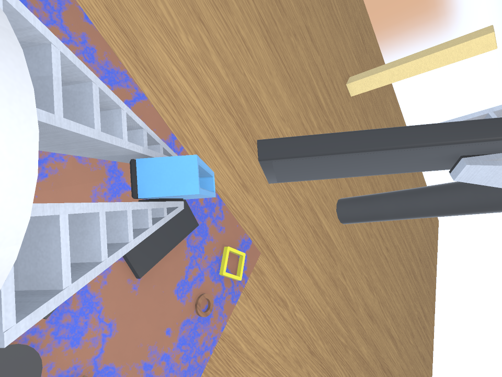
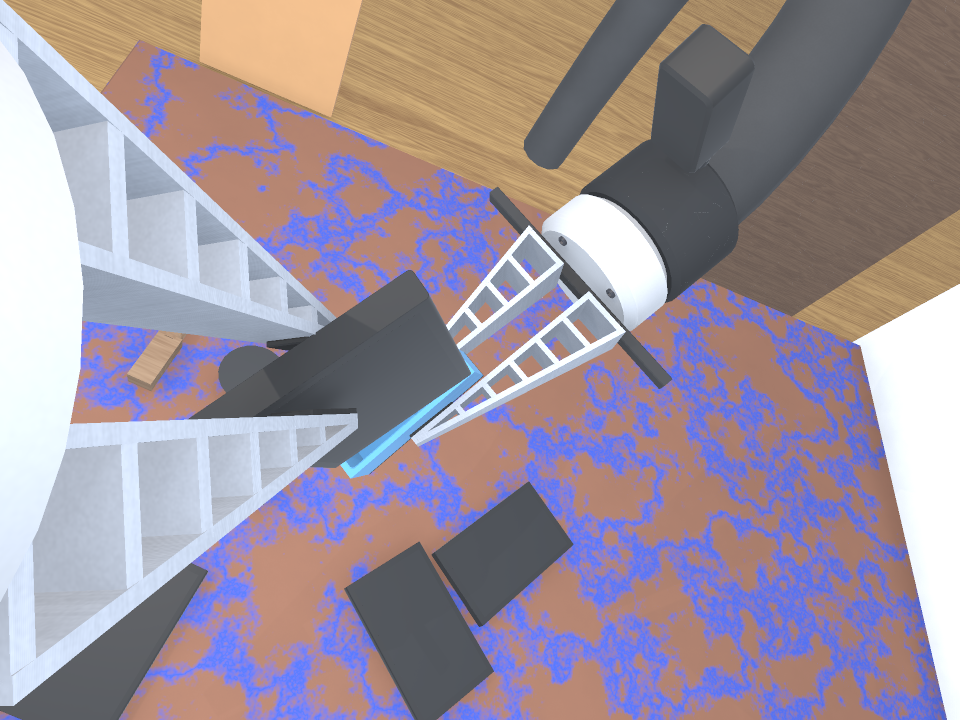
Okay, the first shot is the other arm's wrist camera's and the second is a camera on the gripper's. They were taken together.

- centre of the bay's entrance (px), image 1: (208, 180)
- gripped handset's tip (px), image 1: (264, 166)
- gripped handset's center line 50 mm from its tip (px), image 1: (371, 157)
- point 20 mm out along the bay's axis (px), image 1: (249, 177)
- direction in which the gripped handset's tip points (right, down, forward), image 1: [-0.99, 0.08, 0.11]
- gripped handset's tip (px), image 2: (397, 412)
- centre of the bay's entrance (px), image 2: (401, 412)
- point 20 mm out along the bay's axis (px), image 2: (387, 411)
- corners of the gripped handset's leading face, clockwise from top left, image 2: (322, 451), (460, 356), (472, 373), (333, 469)
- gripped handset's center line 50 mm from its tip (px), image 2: (366, 397)
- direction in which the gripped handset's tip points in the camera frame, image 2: [0.07, 0.18, 0.98]
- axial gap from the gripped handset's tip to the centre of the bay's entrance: 27.4 mm
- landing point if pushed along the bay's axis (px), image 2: (416, 413)
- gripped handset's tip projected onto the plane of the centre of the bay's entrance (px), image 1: (206, 170)

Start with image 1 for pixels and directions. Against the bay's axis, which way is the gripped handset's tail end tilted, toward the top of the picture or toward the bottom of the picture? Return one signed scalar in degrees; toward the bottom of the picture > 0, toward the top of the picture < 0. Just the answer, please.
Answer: -1

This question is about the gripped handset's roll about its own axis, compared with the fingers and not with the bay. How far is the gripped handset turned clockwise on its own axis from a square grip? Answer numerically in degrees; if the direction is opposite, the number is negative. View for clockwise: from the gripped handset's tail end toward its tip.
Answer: -30

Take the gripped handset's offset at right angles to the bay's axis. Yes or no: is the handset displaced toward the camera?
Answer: Yes

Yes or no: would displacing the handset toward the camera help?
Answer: No

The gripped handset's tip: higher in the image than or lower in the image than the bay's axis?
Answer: higher

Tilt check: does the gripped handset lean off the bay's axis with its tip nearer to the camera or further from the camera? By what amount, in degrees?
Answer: further, 7 degrees

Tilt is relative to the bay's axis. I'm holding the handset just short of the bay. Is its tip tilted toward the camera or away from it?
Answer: Away from the camera.

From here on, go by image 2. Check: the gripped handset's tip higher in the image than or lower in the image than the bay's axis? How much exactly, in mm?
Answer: lower, 0.1 mm
